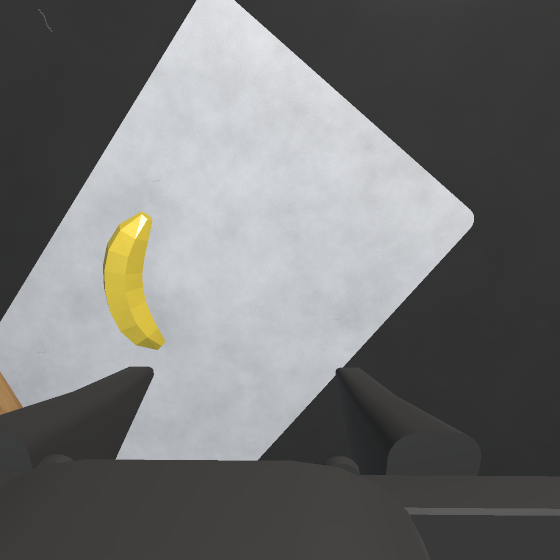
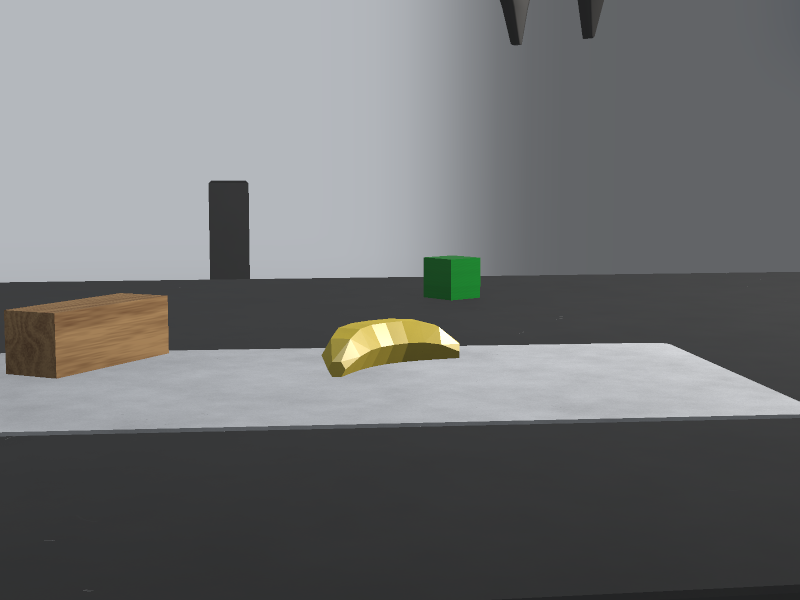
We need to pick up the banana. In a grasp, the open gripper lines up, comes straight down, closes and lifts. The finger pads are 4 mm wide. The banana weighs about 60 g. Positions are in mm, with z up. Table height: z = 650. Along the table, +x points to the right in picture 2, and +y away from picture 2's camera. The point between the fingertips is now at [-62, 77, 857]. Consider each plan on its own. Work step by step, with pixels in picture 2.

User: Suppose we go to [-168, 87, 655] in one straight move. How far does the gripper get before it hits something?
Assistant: Path of the gripper's tip: [551, 41] to [378, 369]
Height above the table: 207 mm to 5 mm
After 209 mm, a finger hits the banana at [357, 336].
Answer: About 209 mm

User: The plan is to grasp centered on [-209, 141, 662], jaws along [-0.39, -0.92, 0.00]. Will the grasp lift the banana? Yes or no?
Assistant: Open fingertips: [302, 350] and [335, 340]
Their height above the table: 12 mm
Way in: clear.
Between the pads: nothing. They close 11 mm to the side of it.
Answer: No

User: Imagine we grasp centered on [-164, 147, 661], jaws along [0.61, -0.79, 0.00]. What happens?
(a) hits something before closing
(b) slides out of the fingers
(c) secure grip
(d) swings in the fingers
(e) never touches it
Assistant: Open fingertips: [364, 341] and [408, 349]
Their height above the table: 11 mm
Way in: clear.
The fingers overlap it by 17 mm from their tips.
Width at the pads: 31 mm
Once gripped, the pads press on it head-on.
Weight: about 60 g
Center of mass: [382, 344], 8 mm horizontally from the middle of where it's gripped
The pads can hold that.
Answer: c

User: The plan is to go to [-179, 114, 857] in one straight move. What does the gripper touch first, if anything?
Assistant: Path of the gripper's tip: [551, 41] to [361, 47]
Height above the table: 207 mm to 207 mm
Nothing is in the way.
Answer: Nothing

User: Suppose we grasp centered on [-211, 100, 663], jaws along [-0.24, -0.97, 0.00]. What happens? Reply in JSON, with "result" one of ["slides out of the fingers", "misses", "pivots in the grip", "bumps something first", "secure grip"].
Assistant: Open fingertips: [300, 358] and [323, 347]
Their height above the table: 13 mm
Way in: clear.
Between the pads: nothing. They close 1 mm to the side of it.
Answer: {"result": "misses"}

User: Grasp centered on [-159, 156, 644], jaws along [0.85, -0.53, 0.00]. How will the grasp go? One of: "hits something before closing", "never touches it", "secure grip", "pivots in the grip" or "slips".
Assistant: Open fingertips: [362, 365] and [423, 371]
Their height above the table: -6 mm
Way in: a finger hits the table at [422, 364].
Answer: hits something before closing
